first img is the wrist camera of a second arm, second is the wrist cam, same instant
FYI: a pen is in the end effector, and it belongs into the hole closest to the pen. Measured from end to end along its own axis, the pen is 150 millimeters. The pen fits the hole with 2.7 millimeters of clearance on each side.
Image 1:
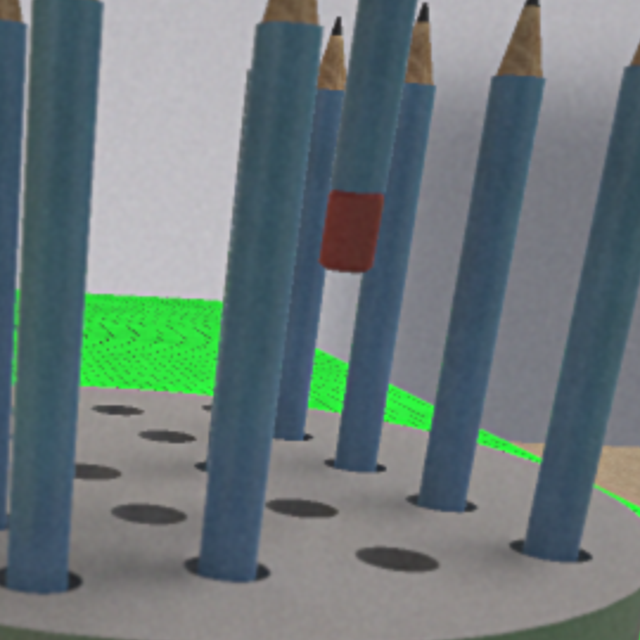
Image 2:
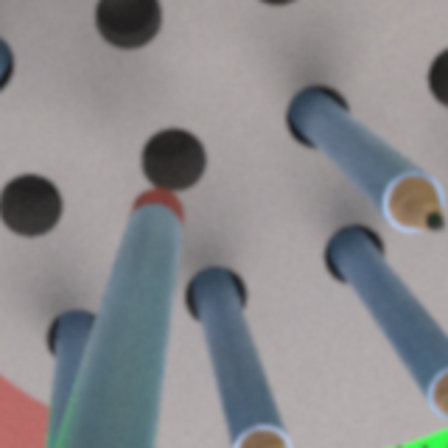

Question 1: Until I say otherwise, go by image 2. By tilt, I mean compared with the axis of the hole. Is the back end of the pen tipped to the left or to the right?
left
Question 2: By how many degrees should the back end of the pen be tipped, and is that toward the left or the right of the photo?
6°, toward the right.
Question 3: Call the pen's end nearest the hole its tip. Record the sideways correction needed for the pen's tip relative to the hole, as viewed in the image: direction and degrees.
Left, 6°
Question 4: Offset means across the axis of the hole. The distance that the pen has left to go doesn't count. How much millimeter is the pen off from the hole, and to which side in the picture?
6.2 mm to the left
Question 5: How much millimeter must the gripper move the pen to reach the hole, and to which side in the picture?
6.2 mm to the right
